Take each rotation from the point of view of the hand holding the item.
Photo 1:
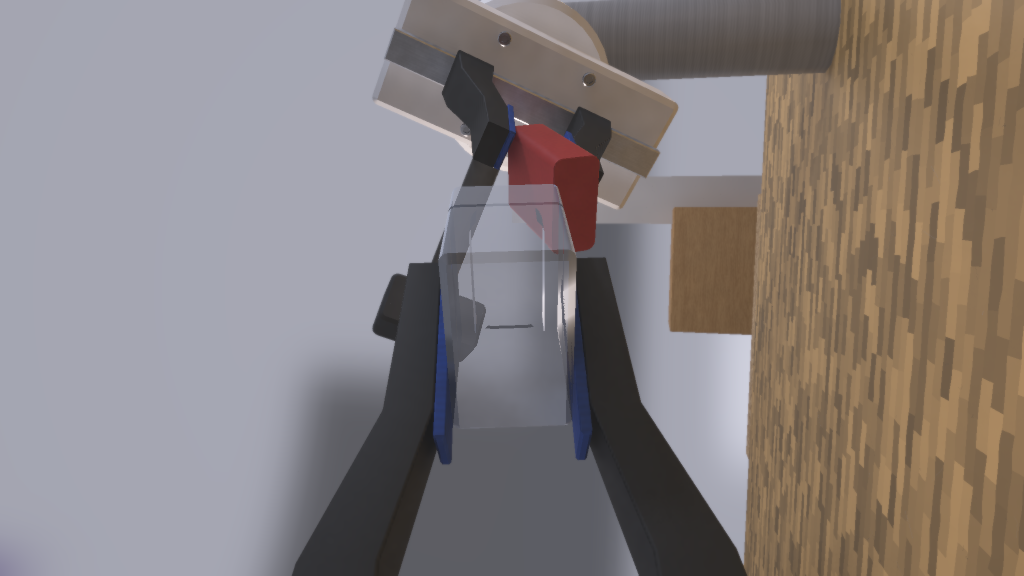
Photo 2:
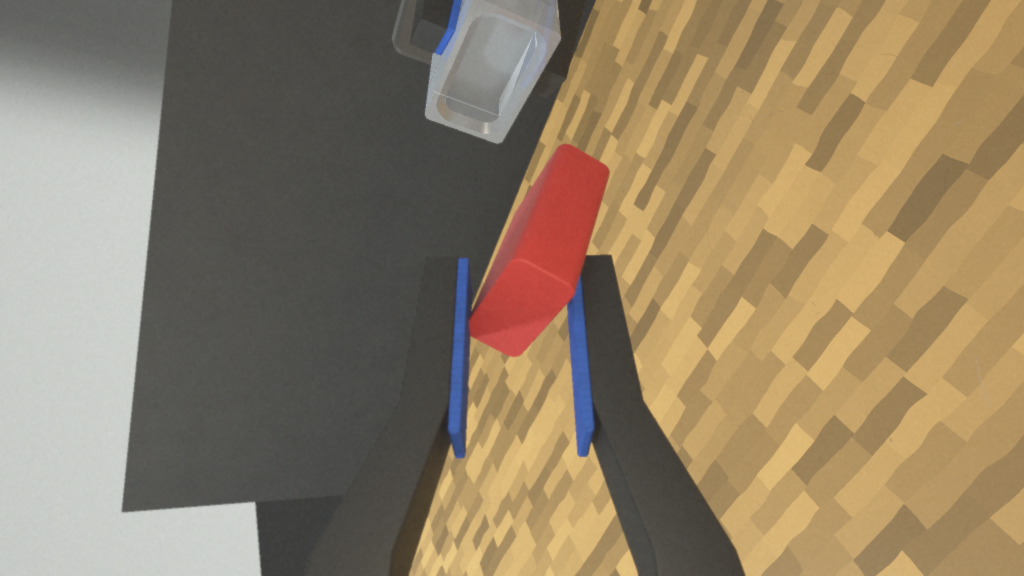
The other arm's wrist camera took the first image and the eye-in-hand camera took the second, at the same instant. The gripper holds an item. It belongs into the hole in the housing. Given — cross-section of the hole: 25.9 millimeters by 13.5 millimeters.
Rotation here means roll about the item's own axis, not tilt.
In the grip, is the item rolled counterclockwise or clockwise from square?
Clockwise
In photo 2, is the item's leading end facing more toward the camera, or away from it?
Away
